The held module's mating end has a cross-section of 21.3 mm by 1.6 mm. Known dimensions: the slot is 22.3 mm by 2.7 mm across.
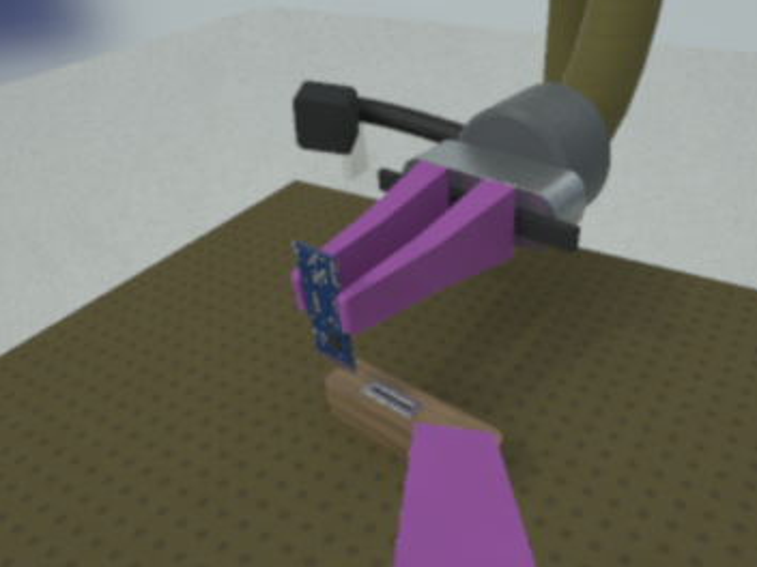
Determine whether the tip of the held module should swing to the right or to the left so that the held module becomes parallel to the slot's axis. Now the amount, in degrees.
0 degrees
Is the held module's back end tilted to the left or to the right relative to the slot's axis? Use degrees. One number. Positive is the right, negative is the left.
0
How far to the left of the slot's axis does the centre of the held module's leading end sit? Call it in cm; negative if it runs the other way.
2.07
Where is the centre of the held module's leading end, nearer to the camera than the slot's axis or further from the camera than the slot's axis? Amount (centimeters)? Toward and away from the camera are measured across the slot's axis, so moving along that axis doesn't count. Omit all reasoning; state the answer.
further, 0.96 cm
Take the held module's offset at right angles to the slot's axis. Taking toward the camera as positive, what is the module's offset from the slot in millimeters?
-9.6 mm
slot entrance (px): [391, 397]
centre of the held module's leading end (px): [337, 364]
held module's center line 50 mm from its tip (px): [316, 263]
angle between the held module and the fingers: 90 degrees
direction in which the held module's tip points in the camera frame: [0.04, 0.72, 0.69]
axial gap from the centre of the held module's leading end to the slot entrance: 1.56 cm
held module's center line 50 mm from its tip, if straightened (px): [316, 263]
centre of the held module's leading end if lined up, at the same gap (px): [388, 370]
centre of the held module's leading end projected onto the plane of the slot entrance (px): [343, 390]
